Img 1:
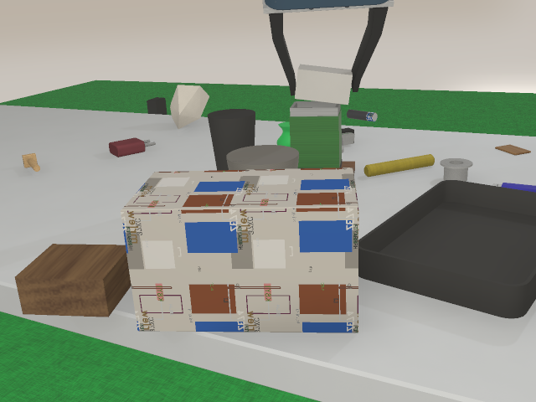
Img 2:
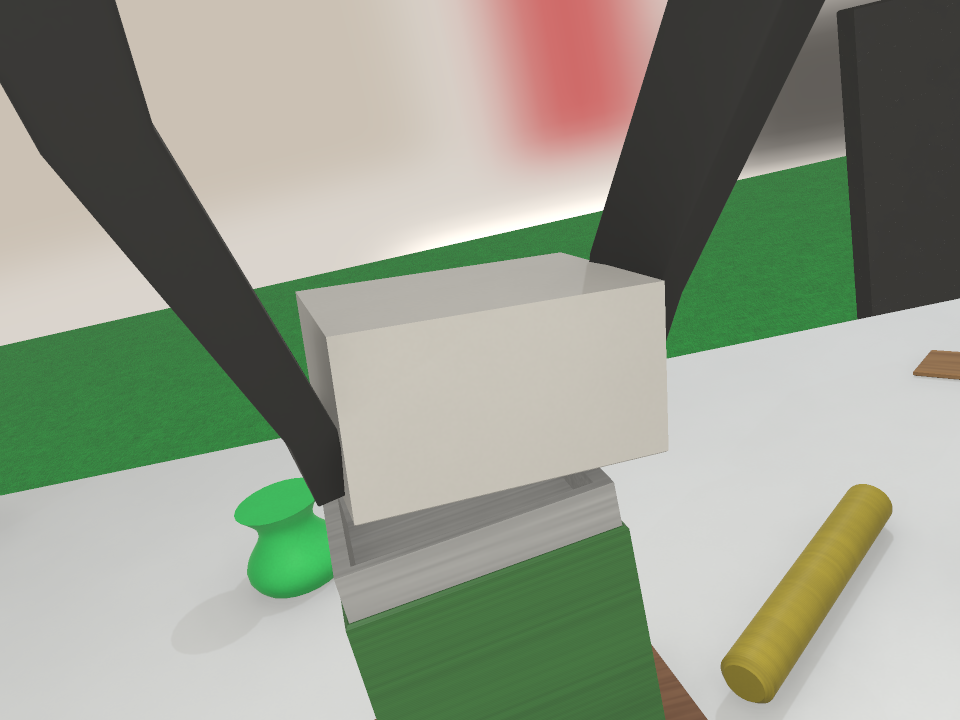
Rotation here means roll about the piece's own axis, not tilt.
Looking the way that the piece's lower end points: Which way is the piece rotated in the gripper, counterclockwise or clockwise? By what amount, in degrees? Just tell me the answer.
8° clockwise
